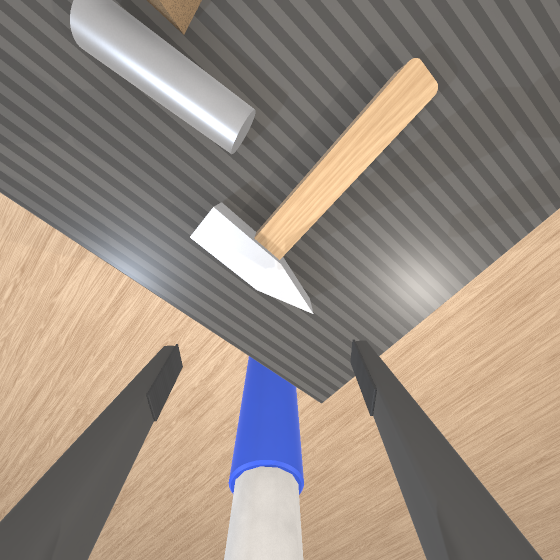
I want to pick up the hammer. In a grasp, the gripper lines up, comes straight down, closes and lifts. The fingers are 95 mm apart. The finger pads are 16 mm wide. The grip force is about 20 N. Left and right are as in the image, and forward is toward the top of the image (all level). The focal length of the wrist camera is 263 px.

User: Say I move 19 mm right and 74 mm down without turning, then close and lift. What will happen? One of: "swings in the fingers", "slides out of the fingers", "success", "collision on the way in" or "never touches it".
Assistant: swings in the fingers
